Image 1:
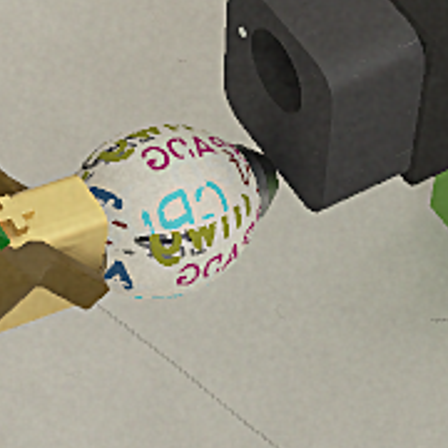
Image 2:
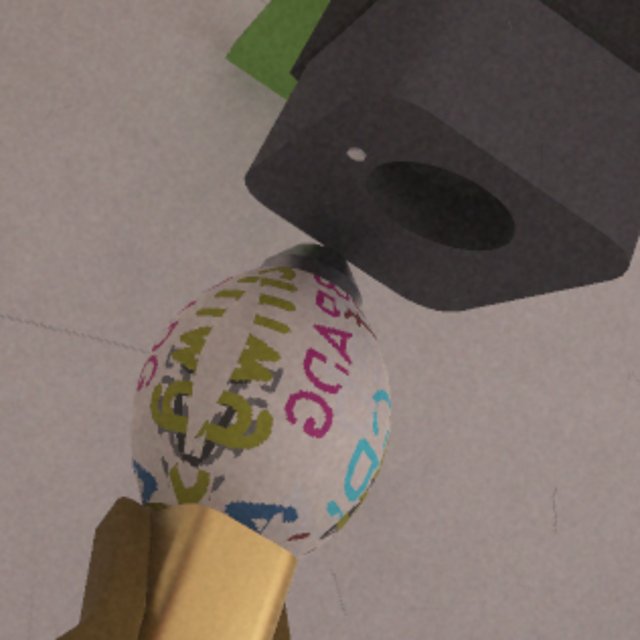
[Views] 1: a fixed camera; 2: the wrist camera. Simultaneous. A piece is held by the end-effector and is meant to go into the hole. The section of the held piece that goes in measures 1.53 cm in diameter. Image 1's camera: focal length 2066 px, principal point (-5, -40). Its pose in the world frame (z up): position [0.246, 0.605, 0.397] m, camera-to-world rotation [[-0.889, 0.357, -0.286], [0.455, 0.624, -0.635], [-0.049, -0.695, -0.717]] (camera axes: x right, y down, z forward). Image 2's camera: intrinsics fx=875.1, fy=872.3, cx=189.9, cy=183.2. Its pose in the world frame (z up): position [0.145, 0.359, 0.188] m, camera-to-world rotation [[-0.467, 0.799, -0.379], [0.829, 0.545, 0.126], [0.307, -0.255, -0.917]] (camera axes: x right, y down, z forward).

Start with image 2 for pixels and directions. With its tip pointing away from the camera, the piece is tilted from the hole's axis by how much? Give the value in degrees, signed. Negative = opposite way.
9
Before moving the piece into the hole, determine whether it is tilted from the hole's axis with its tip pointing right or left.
Left
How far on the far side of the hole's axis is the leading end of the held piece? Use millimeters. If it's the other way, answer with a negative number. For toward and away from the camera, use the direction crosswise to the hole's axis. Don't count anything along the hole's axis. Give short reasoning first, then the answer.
Image 2: tip at (320, 261), hole at (438, 207)
Image 1: tip at (265, 174), hole at (276, 71)
Let g be the gap along the axis, d the offset away from image 2's camera, and s the offset to the right in image 2
s ≈ -10.5 mm
In image 2 it looks 13.8 mm out along the axis: 0.88 g + 0.47 d + 0.03 s = 13.8
In image 1 it looks 17.7 mm across the axis (down is positive): 0.83 d + 0.56 s = 17.7
Solving: g = 0.9 mm, d = 28.4 mm
Answer: 28.4
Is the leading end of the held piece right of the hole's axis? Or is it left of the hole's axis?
Left
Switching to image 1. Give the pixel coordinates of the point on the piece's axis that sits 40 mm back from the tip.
(90, 234)
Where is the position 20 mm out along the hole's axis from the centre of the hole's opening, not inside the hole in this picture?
(183, 111)
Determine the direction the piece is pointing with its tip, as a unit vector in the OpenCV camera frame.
[0.88, -0.24, 0.42]
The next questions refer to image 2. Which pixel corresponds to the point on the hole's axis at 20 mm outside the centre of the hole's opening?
(370, 360)
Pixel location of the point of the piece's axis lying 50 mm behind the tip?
(183, 606)
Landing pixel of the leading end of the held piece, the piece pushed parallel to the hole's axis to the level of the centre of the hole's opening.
(322, 256)
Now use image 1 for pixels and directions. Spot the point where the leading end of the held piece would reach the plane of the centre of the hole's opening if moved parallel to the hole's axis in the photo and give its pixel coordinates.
(269, 172)
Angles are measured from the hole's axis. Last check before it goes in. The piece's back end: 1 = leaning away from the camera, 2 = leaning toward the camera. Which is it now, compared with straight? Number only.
2
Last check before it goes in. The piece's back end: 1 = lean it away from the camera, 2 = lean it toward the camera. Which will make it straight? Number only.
1
